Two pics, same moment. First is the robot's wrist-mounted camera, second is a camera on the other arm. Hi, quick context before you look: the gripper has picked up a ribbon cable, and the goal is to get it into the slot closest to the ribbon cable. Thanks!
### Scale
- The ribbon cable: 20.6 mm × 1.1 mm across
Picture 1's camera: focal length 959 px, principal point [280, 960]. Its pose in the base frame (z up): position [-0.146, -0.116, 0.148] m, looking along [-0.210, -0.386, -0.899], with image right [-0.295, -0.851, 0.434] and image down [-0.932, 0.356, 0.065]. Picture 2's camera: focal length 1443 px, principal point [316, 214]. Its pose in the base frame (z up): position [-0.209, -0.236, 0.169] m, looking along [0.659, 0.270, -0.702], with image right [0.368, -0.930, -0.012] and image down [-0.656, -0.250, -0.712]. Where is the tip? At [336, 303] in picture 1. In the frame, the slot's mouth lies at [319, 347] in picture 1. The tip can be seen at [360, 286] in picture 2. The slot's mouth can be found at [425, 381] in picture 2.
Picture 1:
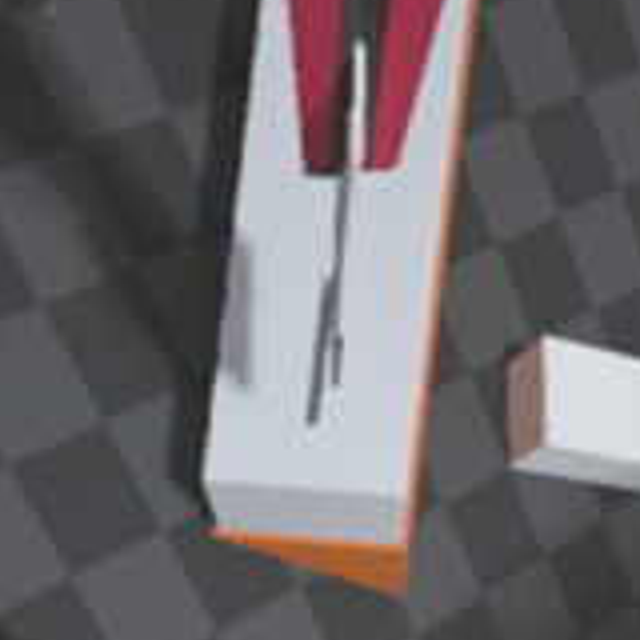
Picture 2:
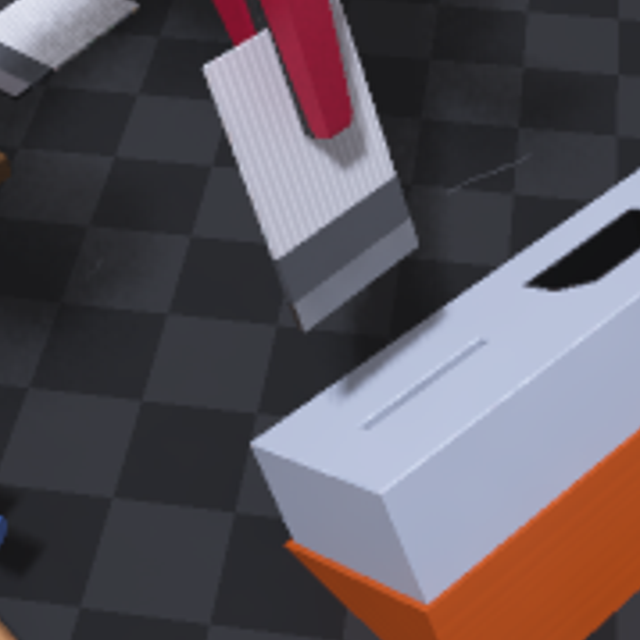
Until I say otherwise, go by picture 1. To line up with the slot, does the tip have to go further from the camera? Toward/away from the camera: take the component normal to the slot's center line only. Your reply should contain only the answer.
yes

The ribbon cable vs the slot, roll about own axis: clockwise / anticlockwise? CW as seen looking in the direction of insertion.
anticlockwise

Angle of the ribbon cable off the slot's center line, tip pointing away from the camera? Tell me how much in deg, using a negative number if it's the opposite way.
1

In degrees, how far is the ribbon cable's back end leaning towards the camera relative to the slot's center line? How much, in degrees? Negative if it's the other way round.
1

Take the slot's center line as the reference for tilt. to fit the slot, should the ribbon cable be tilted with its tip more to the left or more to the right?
right

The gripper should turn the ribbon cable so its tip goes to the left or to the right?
So the tip goes to the right.
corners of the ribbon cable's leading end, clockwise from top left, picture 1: [334, 218], [343, 219], [338, 388], [329, 388]
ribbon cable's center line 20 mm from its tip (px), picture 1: [348, 172]
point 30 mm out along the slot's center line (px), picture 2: [343, 177]
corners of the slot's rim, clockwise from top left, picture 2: [358, 425], [478, 338], [488, 340], [368, 428]
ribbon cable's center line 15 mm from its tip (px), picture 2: [323, 178]
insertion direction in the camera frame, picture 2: [0.36, 0.88, 0.32]
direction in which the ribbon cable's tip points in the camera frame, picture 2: [0.30, 0.87, 0.40]
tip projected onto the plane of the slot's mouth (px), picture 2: [411, 411]
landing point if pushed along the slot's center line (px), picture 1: [341, 391]

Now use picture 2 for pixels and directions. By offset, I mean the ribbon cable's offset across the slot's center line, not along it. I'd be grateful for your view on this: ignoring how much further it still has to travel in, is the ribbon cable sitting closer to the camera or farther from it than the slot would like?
closer

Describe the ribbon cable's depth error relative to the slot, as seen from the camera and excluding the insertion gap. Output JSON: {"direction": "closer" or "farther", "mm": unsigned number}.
{"direction": "closer", "mm": 6.4}
